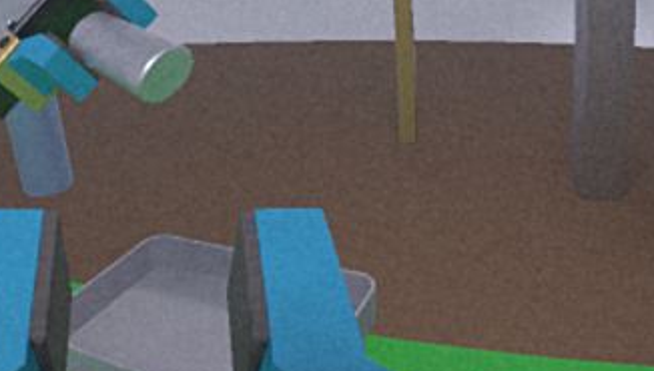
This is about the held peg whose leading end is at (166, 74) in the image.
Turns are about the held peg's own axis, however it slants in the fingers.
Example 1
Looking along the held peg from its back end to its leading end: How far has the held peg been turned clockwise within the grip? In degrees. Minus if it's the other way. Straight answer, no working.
-4

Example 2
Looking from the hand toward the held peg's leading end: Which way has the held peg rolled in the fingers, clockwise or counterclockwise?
counterclockwise

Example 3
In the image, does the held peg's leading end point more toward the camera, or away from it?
toward

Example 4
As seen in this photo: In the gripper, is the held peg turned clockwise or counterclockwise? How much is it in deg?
clockwise, 4°
